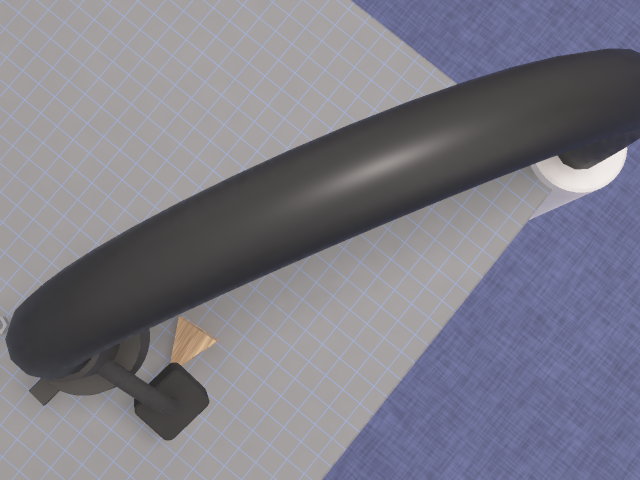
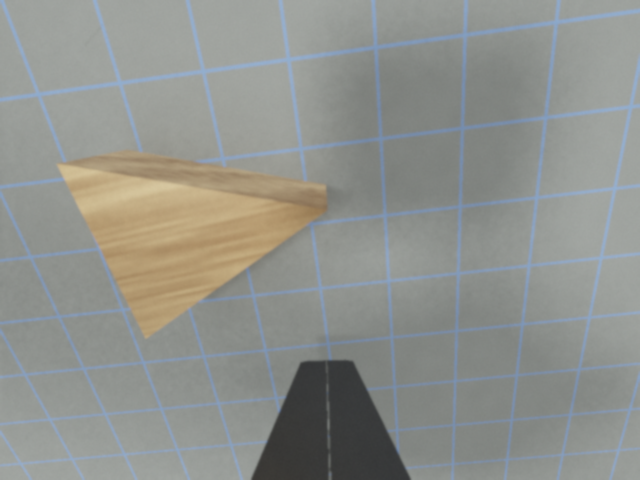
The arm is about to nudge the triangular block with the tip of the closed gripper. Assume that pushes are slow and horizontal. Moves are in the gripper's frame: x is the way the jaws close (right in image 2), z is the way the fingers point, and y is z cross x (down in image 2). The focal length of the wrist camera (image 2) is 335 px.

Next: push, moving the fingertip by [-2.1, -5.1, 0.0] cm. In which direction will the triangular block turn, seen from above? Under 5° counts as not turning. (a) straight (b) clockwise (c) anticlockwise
c

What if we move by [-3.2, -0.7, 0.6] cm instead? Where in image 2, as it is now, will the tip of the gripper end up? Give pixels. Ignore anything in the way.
[216, 341]

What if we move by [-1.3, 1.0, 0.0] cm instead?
[282, 400]

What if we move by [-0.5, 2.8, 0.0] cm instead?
[313, 443]

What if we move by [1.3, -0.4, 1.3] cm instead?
[366, 331]
